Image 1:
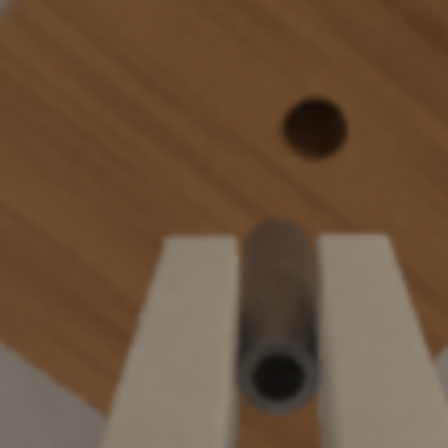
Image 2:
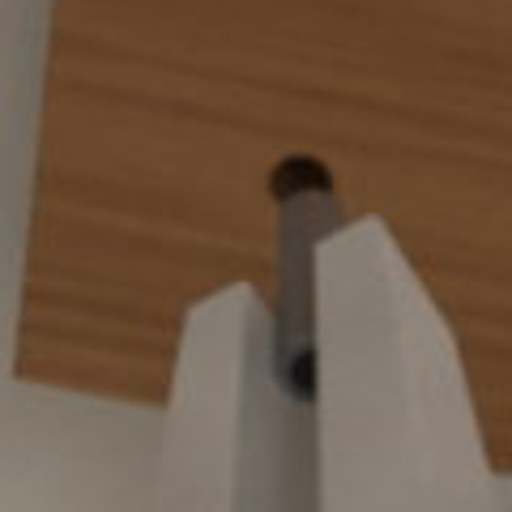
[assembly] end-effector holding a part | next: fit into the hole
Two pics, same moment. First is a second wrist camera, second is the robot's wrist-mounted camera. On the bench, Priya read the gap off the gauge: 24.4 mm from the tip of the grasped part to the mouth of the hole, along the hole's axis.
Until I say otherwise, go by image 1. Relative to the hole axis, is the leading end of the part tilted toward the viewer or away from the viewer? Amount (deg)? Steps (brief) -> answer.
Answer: If it were straight, the part would be seen about 26° from end-on
It's seen about 23° from end-on
Its back end leans 26 - 23 = 3° toward the viewer, so its leading end points away from the viewer
=> Away, 3 degrees

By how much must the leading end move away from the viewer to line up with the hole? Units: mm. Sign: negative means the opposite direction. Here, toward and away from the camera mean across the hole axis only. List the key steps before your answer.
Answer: Image 1: leading end at [276, 250], hole at [315, 132]
Image 2: leading end at [312, 220], hole at [300, 188]
Let g be the gap along the axis, d the offset away from image 1's camera, and s the offset to the right in image 1
s ≈ -7.3 mm
In image 1 it looks 12.4 mm out along the axis: 0.36 g + 0.93 d + 0.05 s = 12.4
In image 2 it looks 3.5 mm out along the axis: 0.45 g - 0.61 d + 0.65 s = 3.5
Solving: g = 24.2 mm, d = 4.4 mm
=> -4.4
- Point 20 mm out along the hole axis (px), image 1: [329, 191]
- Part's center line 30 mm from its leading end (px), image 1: [278, 376]
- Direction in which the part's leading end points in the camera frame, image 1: [-0.01, -0.23, 0.97]
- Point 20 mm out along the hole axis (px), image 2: [290, 260]
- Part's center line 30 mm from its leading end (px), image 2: [314, 370]
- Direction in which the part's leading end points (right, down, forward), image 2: [0.00, -0.48, 0.88]
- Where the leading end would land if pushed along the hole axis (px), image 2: [323, 135]
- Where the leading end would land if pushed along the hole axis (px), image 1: [267, 170]

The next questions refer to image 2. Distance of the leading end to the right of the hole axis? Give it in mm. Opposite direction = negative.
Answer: +2.0

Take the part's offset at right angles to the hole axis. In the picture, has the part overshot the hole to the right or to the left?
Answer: It has overshot to the right.
